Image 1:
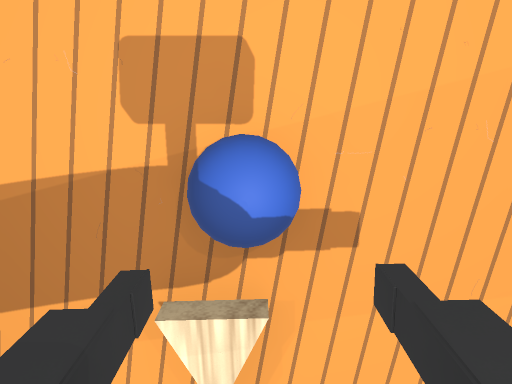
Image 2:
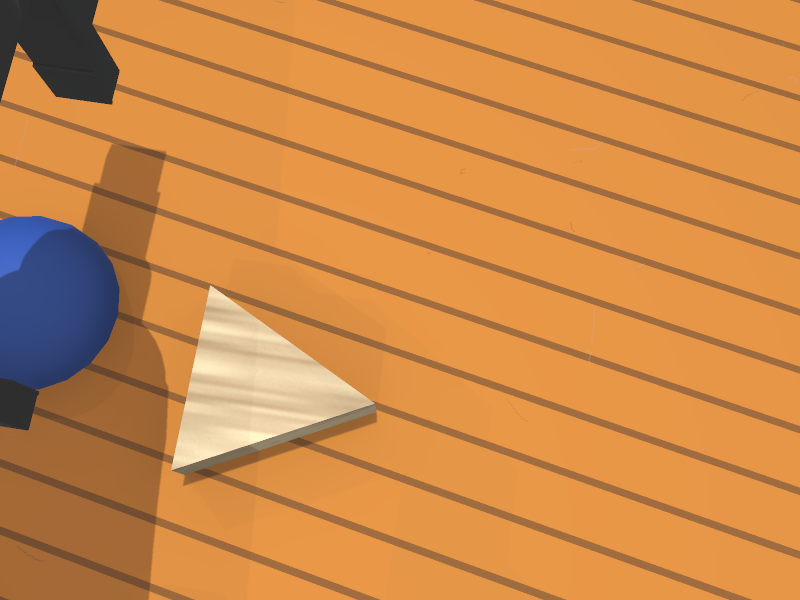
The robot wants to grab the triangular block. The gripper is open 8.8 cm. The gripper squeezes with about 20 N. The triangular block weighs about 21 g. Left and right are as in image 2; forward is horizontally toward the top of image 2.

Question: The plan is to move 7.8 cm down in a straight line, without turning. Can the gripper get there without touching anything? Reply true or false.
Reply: false
